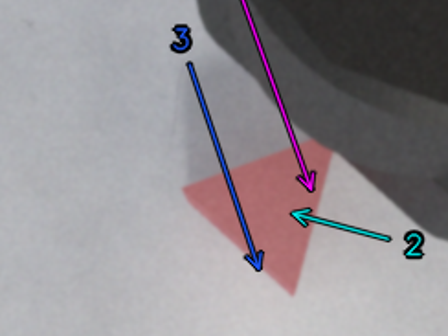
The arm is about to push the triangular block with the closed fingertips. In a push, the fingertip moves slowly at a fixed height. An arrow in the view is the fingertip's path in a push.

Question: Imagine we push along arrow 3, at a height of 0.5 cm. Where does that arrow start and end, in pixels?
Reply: From (189, 64) to (258, 268)

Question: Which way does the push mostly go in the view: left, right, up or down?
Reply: down

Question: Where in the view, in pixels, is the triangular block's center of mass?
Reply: (271, 209)

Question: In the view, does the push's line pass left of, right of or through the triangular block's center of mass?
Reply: Left of it

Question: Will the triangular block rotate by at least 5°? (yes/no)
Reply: yes
